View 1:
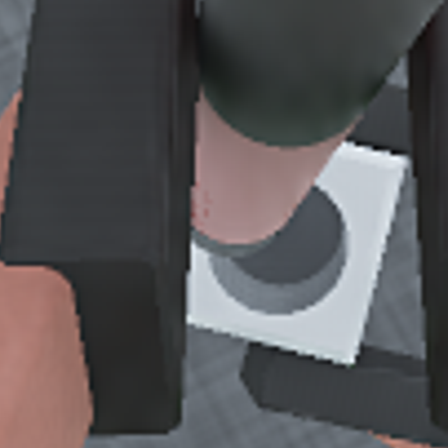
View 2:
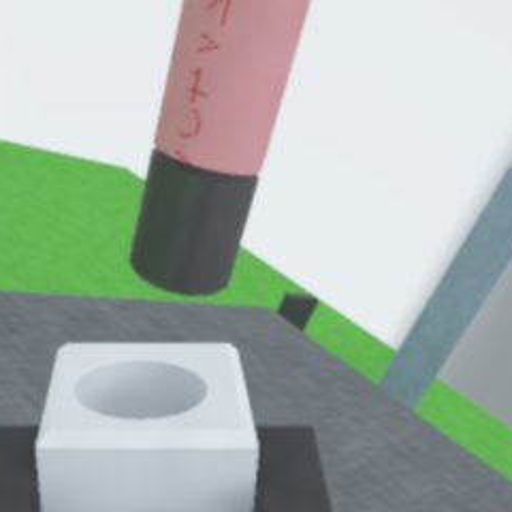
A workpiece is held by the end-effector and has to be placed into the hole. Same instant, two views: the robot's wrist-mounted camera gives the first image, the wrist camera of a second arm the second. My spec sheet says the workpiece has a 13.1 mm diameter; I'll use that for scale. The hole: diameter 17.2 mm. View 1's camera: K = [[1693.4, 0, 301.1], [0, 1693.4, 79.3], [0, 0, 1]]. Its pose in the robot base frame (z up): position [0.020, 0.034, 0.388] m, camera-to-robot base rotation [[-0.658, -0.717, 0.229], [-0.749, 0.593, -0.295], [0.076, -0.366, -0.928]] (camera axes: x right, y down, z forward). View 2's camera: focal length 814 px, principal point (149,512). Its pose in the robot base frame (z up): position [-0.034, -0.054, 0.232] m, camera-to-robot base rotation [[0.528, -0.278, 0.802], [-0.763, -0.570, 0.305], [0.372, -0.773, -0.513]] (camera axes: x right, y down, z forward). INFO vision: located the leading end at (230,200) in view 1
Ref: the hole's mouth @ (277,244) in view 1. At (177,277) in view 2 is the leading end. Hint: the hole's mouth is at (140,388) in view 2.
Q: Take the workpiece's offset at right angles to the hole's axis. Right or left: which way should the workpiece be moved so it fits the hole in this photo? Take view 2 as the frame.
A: left

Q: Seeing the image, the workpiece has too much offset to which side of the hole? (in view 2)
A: The right

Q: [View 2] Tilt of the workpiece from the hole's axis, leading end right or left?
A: left

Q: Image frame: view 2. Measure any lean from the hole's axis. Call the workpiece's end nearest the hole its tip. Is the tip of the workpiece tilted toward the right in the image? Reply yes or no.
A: no

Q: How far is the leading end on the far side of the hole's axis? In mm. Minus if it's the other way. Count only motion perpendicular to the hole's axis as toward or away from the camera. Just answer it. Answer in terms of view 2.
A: 6.6

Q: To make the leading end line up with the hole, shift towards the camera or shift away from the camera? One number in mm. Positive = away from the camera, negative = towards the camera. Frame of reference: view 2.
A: -6.6

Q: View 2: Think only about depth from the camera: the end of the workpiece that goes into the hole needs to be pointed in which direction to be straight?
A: Toward the camera

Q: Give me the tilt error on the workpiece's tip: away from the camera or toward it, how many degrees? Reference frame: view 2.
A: Away from the camera, 2.3°
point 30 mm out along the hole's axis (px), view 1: (272,272)
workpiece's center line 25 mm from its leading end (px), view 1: (243,168)
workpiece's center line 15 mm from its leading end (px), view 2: (208,154)
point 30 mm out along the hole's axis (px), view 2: (139,134)
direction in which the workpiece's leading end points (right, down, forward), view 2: [-0.22, 0.78, 0.59]
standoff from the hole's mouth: 12.2 mm
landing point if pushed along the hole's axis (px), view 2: (175,366)
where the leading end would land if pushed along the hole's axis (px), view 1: (235,193)
